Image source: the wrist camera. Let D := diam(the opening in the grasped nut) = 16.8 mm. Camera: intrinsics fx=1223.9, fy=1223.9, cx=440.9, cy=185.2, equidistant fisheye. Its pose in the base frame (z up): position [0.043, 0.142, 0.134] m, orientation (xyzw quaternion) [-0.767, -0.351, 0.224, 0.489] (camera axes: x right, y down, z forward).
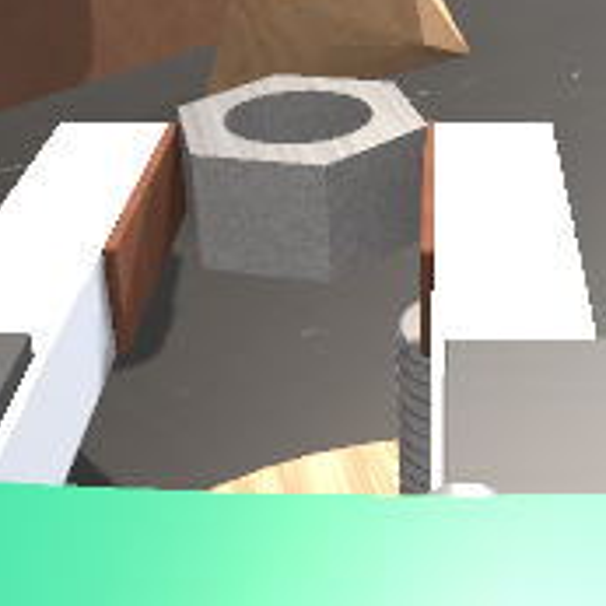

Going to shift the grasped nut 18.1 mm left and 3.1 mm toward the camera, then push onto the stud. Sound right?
No. That move goes the wrong way. Move the grasped nut 18.1 mm right and 3.1 mm toward the camera. Then slide it straight on.

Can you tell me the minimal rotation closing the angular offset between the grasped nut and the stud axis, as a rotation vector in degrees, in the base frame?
[0, 1, 0]

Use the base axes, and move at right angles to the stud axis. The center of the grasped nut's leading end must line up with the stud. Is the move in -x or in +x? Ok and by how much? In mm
+x, 13.5 mm

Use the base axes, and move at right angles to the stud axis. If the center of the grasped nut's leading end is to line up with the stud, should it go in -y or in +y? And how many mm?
+y, 12.4 mm

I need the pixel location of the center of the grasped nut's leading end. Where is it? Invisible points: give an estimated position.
(304, 225)

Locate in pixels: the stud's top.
(461, 323)

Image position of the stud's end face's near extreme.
(466, 357)

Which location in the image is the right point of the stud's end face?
(522, 321)

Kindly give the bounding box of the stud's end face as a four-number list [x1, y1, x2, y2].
[401, 293, 523, 356]

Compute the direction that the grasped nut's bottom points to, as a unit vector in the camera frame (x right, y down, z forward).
[0.01, 0.91, 0.41]

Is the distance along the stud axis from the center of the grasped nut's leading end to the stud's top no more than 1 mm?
No

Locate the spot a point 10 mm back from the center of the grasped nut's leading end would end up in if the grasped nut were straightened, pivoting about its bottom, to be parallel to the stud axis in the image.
(300, 146)

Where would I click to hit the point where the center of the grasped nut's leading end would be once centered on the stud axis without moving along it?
(462, 234)

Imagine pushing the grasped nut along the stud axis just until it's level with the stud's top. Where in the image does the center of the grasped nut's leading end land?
(309, 314)
